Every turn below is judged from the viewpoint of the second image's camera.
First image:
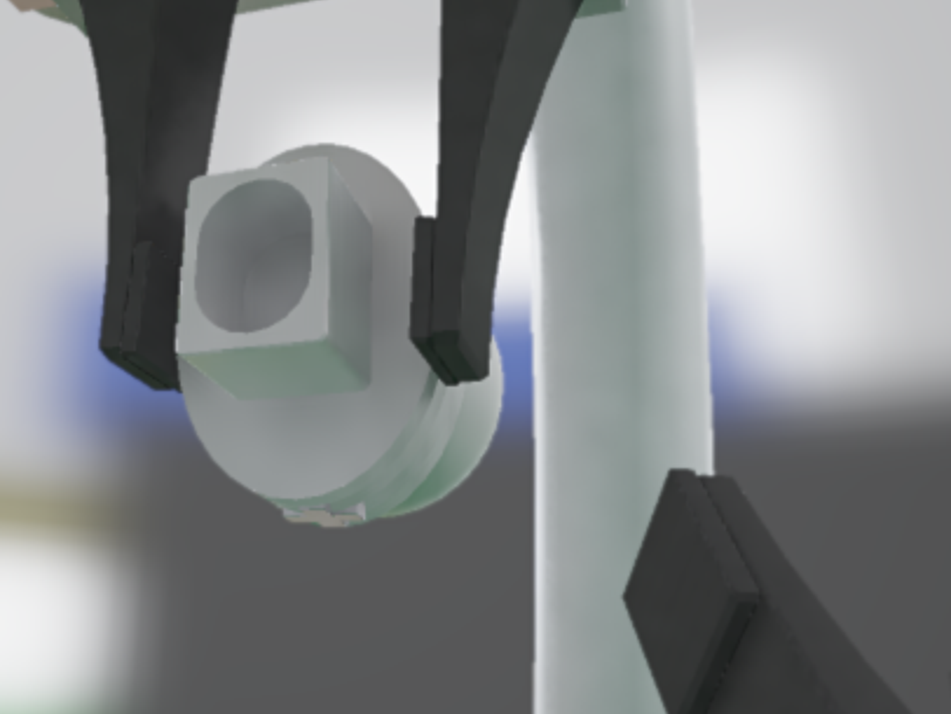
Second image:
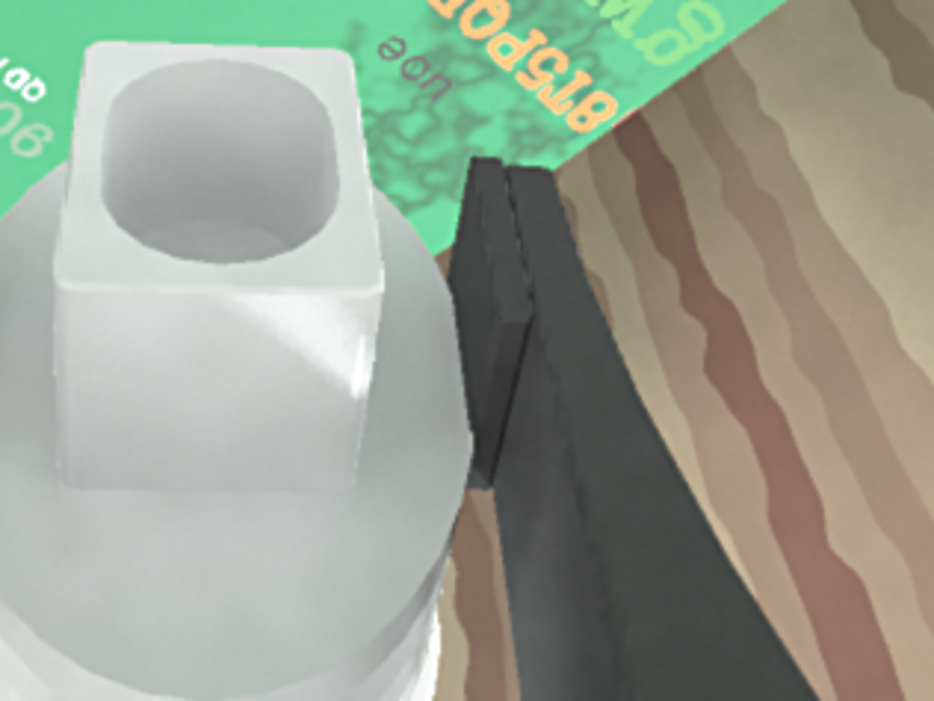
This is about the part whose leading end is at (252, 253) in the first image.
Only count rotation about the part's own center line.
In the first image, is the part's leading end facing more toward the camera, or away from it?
toward

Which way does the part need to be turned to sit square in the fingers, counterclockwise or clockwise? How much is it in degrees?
clockwise, 3°
